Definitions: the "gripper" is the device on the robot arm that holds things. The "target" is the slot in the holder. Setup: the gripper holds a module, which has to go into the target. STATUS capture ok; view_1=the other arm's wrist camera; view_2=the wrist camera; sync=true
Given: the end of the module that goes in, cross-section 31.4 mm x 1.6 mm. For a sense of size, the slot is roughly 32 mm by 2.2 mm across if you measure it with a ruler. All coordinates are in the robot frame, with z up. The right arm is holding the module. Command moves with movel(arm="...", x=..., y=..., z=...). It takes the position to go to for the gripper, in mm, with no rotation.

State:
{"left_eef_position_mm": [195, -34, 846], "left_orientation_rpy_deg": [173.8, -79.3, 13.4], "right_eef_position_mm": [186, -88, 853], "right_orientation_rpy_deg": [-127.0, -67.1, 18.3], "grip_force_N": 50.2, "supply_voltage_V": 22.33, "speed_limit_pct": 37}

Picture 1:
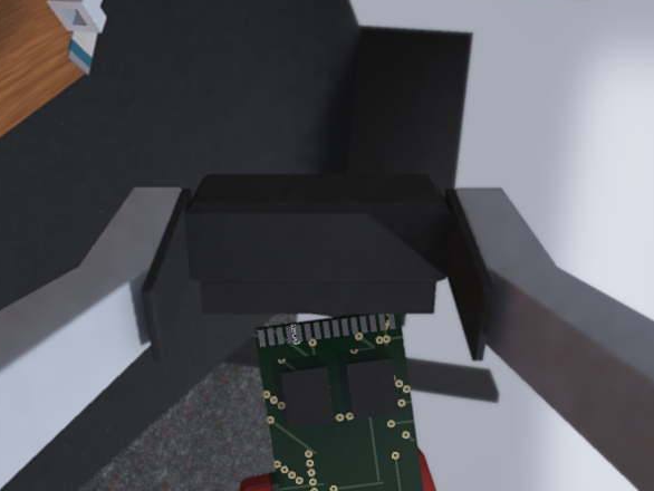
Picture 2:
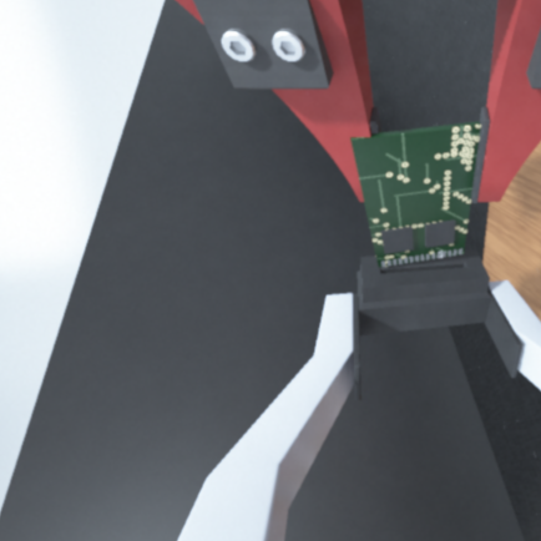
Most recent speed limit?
37%

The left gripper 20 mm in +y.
movel(arm="left", x=195, y=-14, z=846)
